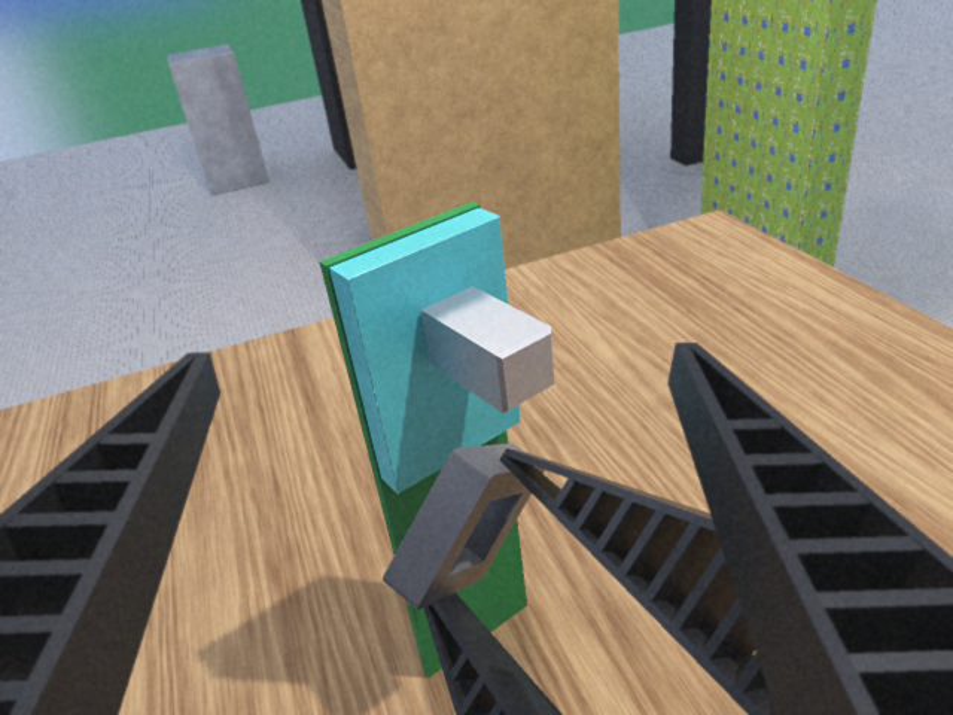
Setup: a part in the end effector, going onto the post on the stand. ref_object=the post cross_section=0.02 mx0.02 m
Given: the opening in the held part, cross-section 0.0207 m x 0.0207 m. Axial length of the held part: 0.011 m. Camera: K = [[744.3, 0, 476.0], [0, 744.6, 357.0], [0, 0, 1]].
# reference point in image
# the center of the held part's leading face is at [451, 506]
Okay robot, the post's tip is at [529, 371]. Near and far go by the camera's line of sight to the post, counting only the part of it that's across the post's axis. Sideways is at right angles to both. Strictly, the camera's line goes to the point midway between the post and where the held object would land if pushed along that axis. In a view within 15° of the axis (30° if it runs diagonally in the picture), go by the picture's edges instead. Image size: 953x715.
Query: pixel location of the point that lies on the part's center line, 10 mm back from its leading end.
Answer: [483, 530]
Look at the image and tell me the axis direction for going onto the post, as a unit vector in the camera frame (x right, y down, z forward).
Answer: [-0.60, -0.38, 0.70]
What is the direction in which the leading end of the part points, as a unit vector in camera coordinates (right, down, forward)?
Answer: [-0.77, -0.49, 0.40]
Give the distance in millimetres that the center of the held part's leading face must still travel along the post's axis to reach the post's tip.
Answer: 19.1 mm
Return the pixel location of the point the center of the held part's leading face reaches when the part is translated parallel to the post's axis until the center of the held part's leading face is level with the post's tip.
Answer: [410, 469]
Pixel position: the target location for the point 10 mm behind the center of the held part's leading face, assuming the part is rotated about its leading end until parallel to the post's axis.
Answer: [476, 528]
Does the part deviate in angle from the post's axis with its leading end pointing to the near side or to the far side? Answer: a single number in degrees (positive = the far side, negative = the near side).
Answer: -21
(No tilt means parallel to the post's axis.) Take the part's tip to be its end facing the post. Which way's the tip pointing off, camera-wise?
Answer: Toward the camera.
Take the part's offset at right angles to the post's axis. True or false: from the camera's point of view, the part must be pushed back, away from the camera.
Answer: True
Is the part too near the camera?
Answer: Yes
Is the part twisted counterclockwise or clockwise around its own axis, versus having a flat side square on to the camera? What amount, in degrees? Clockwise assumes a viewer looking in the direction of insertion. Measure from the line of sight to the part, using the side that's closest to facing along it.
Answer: counterclockwise, 21°
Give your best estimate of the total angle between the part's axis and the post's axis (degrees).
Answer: 21°
